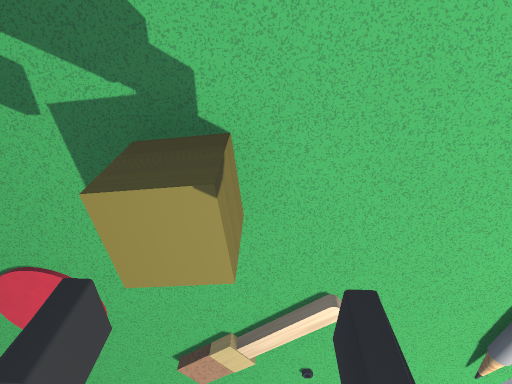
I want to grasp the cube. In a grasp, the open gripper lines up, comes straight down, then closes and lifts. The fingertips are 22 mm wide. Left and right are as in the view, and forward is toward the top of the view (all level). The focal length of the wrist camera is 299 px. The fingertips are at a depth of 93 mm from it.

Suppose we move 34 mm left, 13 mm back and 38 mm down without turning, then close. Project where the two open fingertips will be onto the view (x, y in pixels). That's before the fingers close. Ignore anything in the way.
[78, 251] and [240, 257]

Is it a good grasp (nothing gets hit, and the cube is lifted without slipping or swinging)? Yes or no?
No
